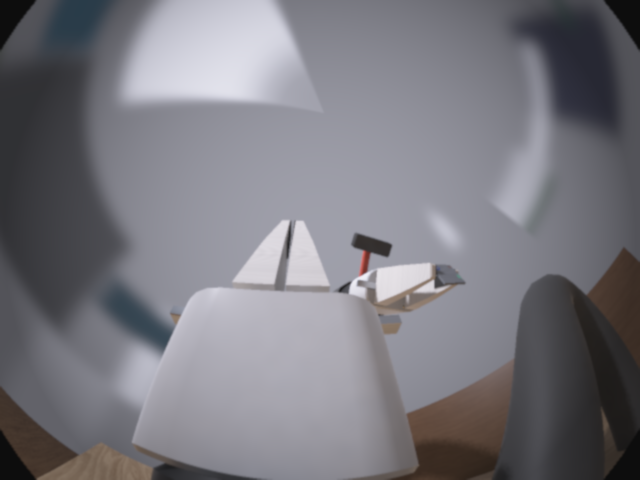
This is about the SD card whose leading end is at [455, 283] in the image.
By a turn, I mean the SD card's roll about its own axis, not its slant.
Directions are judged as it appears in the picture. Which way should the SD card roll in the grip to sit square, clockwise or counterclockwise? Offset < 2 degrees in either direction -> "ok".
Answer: Clockwise
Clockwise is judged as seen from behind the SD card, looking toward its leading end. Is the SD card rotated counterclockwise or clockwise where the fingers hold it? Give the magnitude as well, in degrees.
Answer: 11 degrees clockwise
